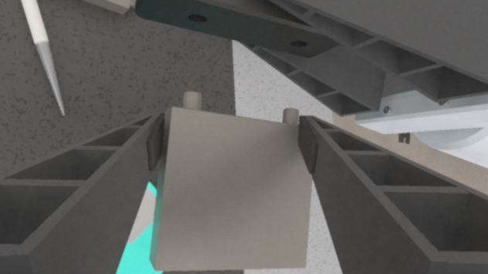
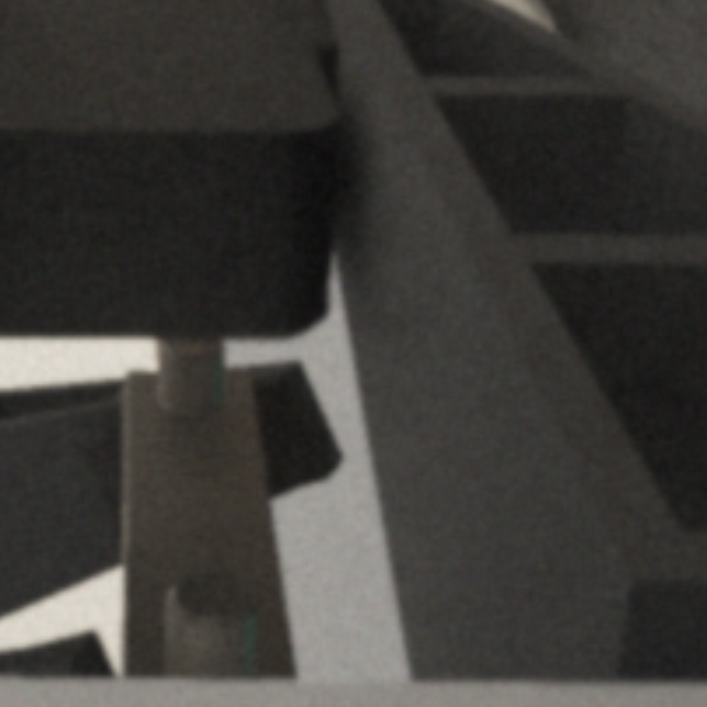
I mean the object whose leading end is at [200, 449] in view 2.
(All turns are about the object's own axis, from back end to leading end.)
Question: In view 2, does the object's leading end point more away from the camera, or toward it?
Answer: Toward
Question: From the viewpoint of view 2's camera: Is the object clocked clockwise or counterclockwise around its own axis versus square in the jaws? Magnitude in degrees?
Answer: Counterclockwise, 21°
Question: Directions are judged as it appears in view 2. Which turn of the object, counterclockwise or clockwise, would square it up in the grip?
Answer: Clockwise
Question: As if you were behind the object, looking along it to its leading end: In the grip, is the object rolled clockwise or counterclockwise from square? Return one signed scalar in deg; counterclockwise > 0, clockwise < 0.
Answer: -21
